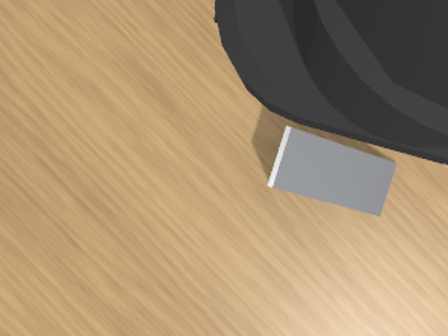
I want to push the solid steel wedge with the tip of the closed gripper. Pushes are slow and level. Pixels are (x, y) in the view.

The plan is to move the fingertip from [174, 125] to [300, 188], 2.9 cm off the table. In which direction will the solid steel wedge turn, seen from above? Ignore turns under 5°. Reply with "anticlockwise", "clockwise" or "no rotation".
anticlockwise

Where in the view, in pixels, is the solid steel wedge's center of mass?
[317, 168]
